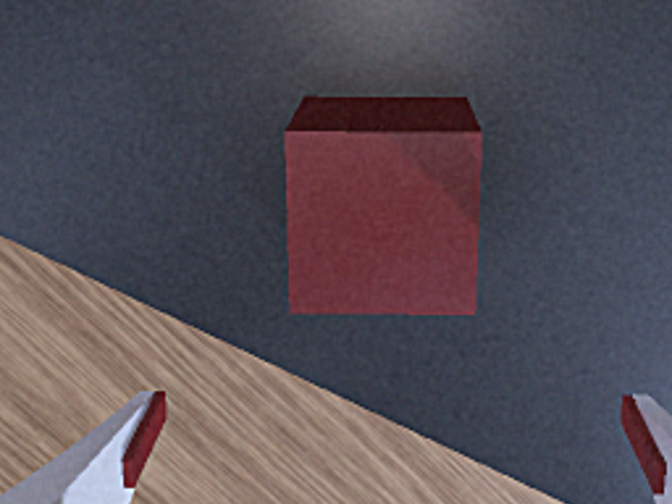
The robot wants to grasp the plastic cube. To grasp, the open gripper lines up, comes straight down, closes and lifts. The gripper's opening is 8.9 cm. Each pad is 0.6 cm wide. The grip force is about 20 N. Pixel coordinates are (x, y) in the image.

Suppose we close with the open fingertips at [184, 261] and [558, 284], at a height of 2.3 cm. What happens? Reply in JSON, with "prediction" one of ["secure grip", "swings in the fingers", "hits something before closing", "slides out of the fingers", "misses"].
{"prediction": "secure grip"}
